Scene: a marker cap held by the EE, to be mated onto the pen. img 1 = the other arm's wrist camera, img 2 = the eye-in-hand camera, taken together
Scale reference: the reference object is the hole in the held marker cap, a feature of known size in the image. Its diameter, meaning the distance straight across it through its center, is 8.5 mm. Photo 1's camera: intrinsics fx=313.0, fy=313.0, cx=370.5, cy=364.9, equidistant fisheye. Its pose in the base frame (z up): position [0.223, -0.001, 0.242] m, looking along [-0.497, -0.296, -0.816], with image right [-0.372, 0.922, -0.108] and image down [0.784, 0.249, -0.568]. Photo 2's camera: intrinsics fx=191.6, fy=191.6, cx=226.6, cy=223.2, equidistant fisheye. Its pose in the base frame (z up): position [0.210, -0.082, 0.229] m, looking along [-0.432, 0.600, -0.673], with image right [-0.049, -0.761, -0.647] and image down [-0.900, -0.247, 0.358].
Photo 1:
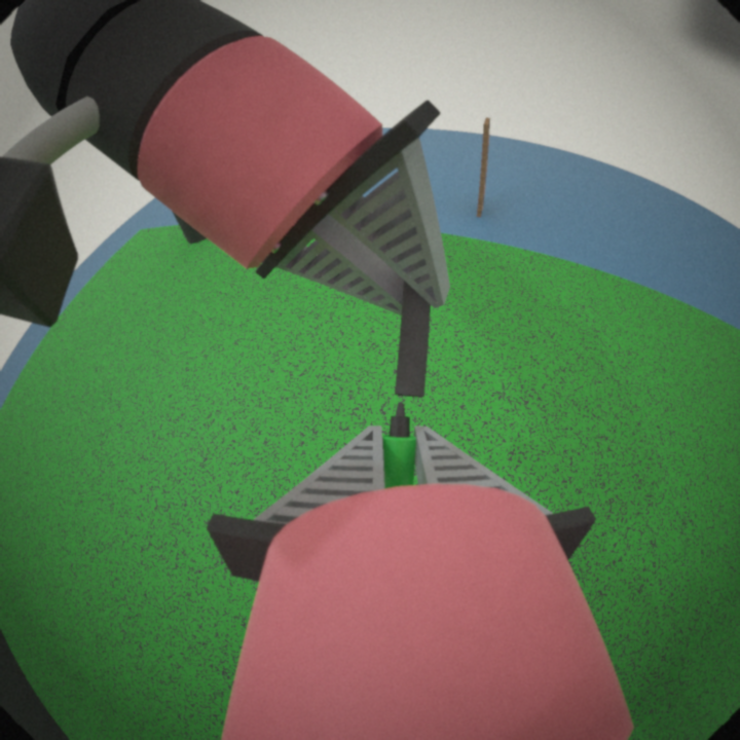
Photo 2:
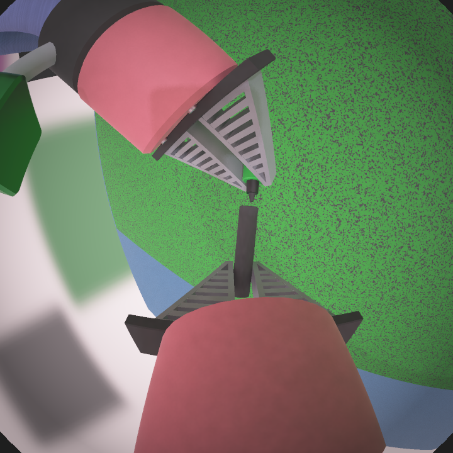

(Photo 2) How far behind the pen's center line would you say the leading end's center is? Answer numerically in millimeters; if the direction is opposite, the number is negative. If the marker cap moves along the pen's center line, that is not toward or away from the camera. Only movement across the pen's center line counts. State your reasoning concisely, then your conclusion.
Photo 2: leading end at (248,206), pen at (251,201)
Photo 1: leading end at (409,396), pen at (400,403)
Let g be the gap along the axis, d the offset away from photo 2's camera, and s the offset to the right in photo 2
s ≈ -1.4 mm
In photo 2 it looks 3.4 mm out along the axis: 0.97 g + 0.22 d = 3.4
In photo 1 it looks 3.1 mm across the axis (right is positive): 0.65 d - 0.76 s = 3.1
Solving: g = 2.8 mm, d = 3.1 mm
Final answer: 3.1
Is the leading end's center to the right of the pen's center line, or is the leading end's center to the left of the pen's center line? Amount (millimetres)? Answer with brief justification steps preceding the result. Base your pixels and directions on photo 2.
Leading end at (248,206), pen at (251,201)
Gap along the axis ≈ 2.8 mm
Pushed straight on, it lands at (249,202)
Its miss has a component of 2.3 px to the left
Scale that way ≈ 1.64 px/mm
Offset = 2.3 / 1.64 = 1.4 mm
Final answer: 1.4 mm left
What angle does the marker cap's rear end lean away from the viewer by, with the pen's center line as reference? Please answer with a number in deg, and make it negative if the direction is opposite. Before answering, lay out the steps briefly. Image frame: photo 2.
If it were straight, the marker cap would be seen about 79° from end-on
It's seen about 83° from end-on
Its rear end leans 83 - 79 = 4° away from the viewer, so its leading end points toward the viewer
Final answer: 4
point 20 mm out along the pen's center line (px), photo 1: (403,350)
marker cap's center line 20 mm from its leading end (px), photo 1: (413,344)
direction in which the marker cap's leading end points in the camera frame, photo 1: [-0.10, 0.99, -0.14]
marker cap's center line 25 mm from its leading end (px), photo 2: (245,247)
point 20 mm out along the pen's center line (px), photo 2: (248,234)
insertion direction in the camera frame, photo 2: [0.09, -0.99, 0.10]
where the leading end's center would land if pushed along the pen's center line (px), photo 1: (408,403)
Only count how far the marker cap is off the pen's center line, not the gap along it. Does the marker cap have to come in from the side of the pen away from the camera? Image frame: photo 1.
Yes
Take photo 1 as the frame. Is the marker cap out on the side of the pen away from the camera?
Yes
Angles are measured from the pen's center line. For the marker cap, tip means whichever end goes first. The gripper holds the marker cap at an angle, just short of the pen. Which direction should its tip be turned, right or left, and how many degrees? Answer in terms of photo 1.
Right, 3 degrees
